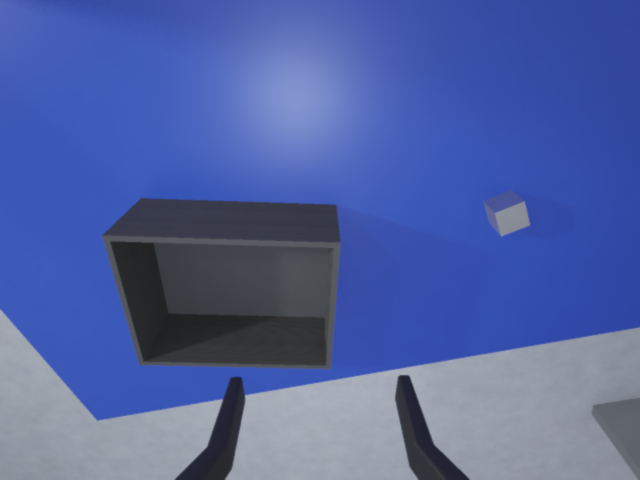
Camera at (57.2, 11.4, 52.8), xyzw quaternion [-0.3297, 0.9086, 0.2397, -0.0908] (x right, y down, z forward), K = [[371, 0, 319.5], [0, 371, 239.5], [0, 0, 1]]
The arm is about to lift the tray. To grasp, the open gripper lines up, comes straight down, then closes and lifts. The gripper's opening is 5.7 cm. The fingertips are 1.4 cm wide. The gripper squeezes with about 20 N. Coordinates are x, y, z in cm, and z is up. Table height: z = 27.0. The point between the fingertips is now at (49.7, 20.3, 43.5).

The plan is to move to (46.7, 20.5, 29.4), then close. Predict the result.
It's held firmly, and lifts cleanly.

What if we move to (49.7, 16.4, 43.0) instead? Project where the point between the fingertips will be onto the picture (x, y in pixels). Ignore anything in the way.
(393, 317)

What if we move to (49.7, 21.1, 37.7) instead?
(309, 302)

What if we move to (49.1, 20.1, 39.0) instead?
(331, 312)

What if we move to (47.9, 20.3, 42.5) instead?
(352, 385)

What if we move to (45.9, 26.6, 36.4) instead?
(301, 371)

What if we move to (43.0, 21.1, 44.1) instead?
(429, 476)

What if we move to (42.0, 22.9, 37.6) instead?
(389, 382)

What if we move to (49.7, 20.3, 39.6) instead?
(319, 317)
